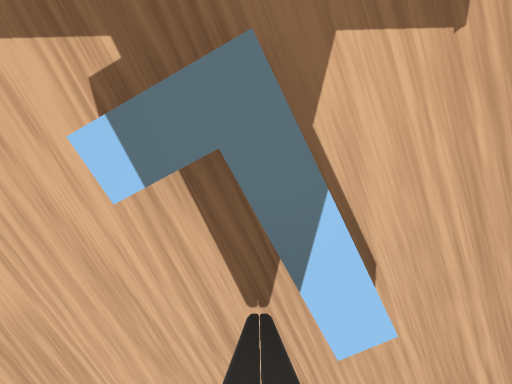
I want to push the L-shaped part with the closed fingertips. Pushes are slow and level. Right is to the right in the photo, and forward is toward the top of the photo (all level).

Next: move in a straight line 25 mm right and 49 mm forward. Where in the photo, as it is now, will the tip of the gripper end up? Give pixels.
(355, 165)

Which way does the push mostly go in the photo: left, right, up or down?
up

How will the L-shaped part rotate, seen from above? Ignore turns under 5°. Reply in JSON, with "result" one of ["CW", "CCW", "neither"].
{"result": "CCW"}

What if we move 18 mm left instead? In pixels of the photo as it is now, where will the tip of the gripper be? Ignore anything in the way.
(202, 322)
